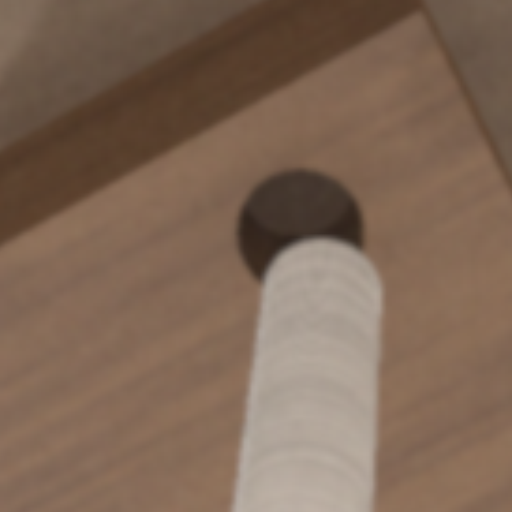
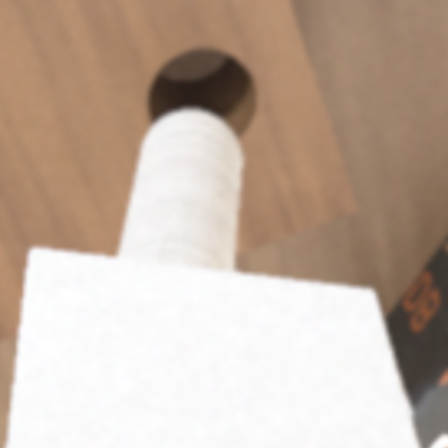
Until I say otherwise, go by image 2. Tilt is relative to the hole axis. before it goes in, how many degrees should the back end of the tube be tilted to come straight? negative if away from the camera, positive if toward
-7.2°
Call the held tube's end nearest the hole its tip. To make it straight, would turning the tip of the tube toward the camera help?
Yes
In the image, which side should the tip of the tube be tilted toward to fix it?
Left
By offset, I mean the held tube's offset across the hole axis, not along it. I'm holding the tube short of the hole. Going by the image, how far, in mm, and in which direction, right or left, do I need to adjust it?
2 mm, right
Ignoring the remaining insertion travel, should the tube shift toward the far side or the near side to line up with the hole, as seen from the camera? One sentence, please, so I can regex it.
It should shift toward the near side.
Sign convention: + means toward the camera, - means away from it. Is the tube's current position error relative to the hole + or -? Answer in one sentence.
The error is -.
